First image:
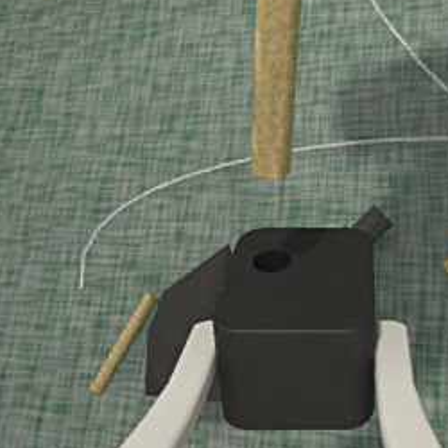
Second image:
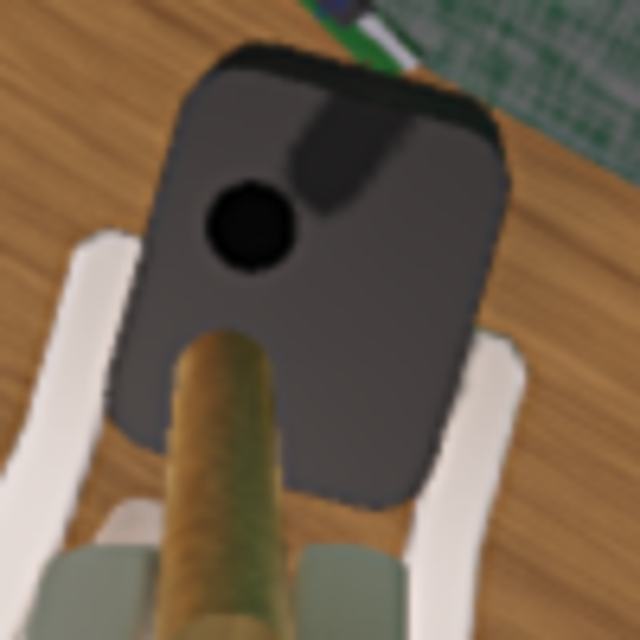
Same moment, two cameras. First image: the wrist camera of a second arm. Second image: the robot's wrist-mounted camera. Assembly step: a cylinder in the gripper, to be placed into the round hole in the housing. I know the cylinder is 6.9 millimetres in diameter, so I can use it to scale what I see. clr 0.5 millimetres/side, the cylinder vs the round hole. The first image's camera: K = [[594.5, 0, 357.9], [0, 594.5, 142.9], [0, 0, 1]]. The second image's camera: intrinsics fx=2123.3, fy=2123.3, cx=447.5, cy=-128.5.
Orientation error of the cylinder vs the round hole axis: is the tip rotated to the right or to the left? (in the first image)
left

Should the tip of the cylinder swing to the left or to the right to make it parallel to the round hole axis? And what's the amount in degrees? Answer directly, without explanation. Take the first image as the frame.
right, 6 degrees
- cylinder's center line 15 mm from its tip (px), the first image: (274, 85)

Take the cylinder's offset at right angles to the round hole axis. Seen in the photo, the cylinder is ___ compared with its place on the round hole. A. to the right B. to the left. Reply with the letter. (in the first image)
A

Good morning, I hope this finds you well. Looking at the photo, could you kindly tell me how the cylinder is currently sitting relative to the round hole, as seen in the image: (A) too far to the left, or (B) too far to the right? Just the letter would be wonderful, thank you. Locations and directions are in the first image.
B

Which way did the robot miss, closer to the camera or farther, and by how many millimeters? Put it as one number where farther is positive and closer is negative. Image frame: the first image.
-7 mm

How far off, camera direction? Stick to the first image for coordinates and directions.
7 mm too close to the camera.
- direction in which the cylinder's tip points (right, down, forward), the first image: [-0.10, 0.92, 0.37]
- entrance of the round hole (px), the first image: (272, 260)
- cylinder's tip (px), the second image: (224, 377)
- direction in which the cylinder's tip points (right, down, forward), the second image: [-0.10, -0.02, 0.99]
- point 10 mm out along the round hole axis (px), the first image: (269, 216)
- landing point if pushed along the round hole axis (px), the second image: (252, 307)
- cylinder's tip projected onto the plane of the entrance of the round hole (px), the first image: (277, 280)
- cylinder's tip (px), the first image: (270, 169)
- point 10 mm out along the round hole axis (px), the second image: (240, 250)
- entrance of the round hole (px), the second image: (251, 226)
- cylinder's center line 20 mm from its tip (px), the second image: (223, 460)

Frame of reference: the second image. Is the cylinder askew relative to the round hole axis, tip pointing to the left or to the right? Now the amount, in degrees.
left, 6 degrees

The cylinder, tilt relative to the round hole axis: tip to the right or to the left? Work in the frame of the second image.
left
